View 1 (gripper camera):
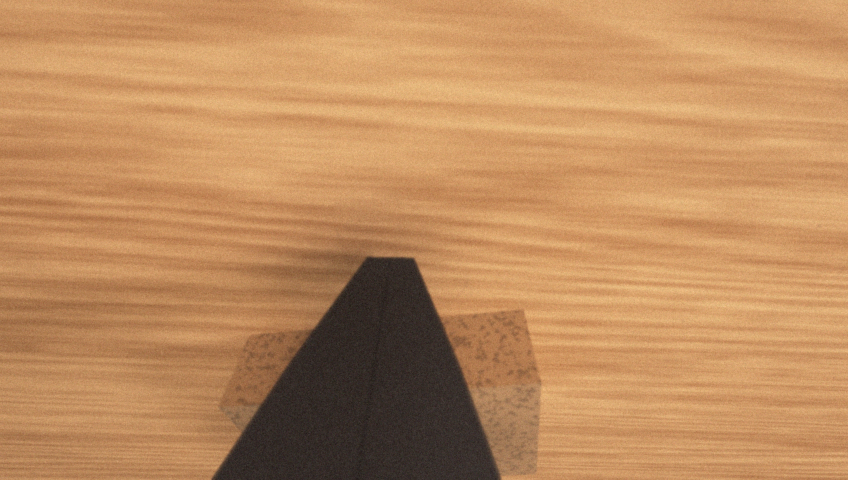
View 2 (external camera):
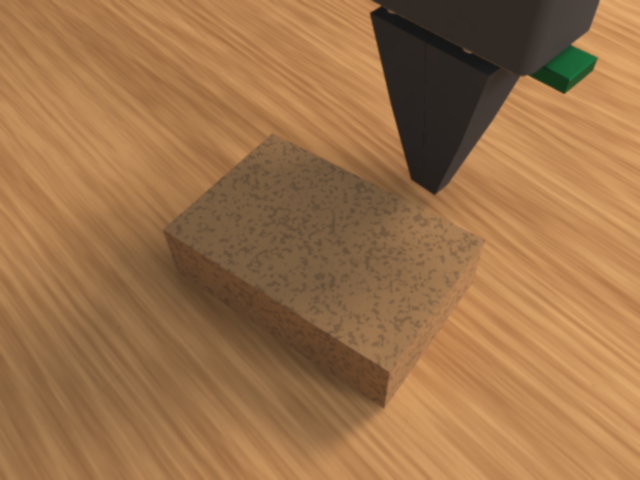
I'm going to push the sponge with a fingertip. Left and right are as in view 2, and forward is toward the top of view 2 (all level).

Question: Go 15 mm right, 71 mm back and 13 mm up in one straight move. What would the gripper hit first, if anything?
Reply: The sponge
